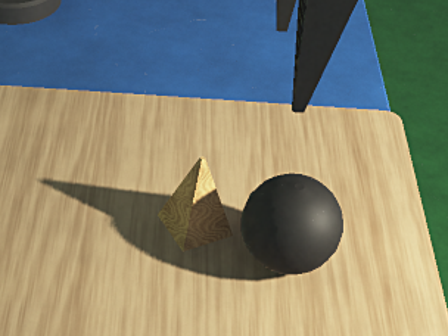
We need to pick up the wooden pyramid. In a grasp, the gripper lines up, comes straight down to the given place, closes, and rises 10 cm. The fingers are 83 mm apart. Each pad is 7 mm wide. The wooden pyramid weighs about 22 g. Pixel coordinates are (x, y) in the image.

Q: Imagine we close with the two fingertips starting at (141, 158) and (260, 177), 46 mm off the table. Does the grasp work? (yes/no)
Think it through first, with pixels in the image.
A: Way in: clear.
The fingers overlap it by 6 mm from their tips.
They meet a corner or a slope.
That's too steep for friction to hold.
Answer: no
